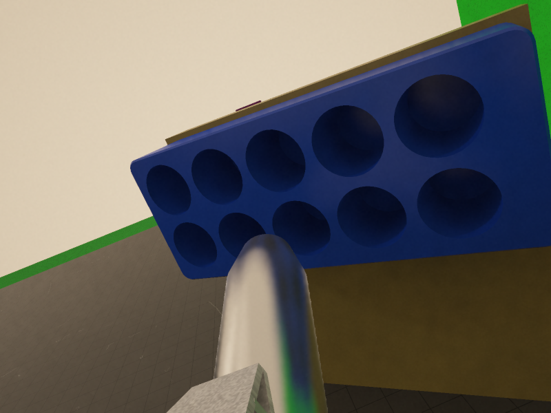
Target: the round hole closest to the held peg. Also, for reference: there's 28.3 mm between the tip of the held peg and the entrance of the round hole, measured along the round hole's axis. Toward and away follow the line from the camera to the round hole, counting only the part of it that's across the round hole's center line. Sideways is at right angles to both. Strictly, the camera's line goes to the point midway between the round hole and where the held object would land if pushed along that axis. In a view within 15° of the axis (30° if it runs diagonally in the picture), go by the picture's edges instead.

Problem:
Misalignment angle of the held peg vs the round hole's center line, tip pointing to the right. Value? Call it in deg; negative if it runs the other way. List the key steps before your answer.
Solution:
Tip at [266, 255]
30 mm back along its center line: [267, 324]
If it were straight, that would be at [217, 315]
The difference has a component of 44.8 px to the right
At about 3.85 px/mm, that's 44.8 / 3.85 = 11.6 mm
Its rear end leans asin(11.6 / 30) = 23° that way, so its tip points to the left
Answer: -23

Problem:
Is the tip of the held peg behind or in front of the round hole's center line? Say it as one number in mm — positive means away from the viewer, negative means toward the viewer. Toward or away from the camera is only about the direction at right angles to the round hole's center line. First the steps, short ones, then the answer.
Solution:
Tip at [266, 255], round hole at [300, 229]
Gap along the axis ≈ 28.3 mm
Pushed straight in, it lands at [298, 216]
Its miss has a component of 8.4 px toward the viewer
Scale that way ≈ 2.06 px/mm
Offset = 8.4 / 2.06 = 4.1 mm
Answer: -4.1
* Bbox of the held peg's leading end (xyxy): [241, 234, 292, 275]
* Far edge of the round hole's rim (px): [285, 247]
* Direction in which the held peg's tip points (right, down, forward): [-0.04, -0.48, 0.88]
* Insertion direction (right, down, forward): [0.41, -0.42, 0.81]
